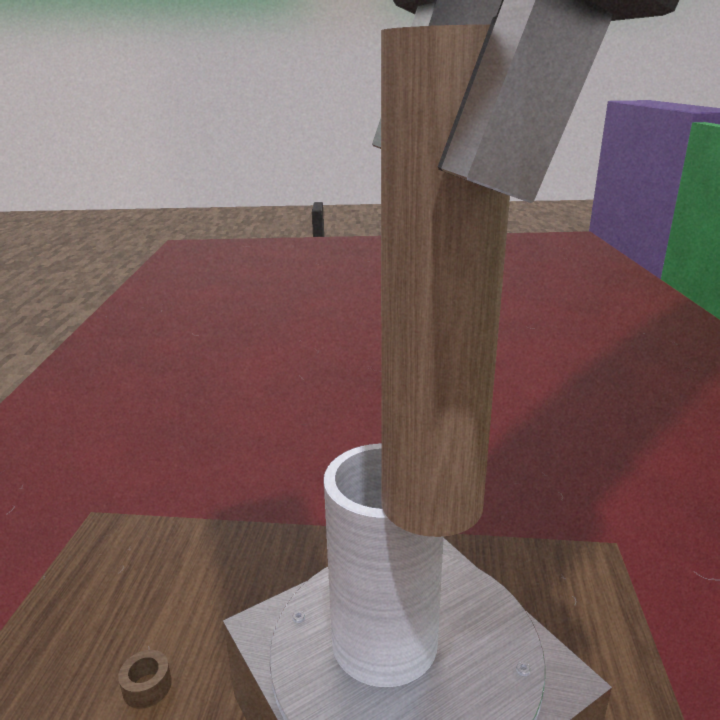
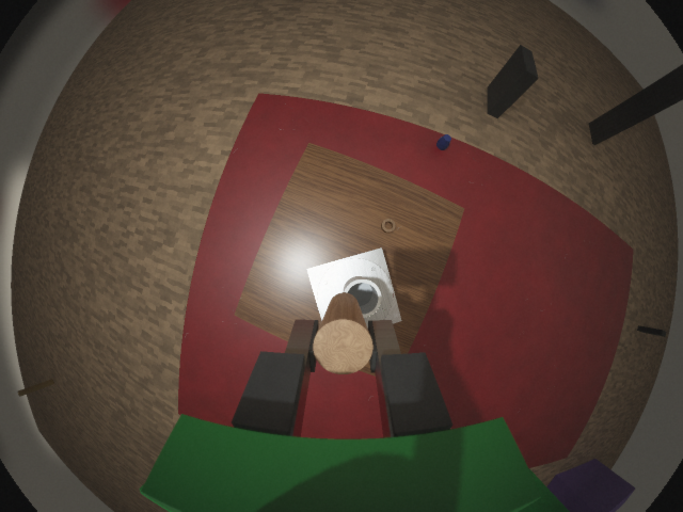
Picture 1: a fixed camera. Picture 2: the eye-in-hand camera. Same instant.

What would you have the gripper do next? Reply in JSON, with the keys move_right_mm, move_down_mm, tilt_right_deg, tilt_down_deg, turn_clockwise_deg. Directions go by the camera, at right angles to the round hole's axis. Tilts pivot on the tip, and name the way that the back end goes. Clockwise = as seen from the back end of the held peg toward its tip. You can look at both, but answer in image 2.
{"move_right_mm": 18.6, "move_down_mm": -8.5, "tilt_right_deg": 0, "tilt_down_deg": 0, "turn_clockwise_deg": 0}
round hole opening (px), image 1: (384, 476)
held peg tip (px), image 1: (431, 502)
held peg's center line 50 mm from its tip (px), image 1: (438, 351)
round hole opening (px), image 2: (362, 298)
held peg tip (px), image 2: (343, 307)
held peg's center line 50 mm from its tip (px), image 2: (343, 317)
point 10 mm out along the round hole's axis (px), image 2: (362, 300)
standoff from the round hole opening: 1.6 mm
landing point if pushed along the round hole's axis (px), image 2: (343, 307)
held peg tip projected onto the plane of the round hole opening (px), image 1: (431, 506)
